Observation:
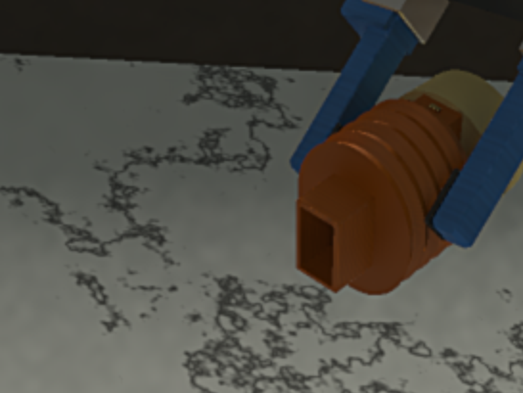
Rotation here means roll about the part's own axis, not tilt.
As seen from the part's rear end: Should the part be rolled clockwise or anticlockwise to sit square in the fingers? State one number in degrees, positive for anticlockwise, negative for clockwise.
-9

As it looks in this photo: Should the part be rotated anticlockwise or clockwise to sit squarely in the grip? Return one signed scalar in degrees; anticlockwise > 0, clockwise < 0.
9
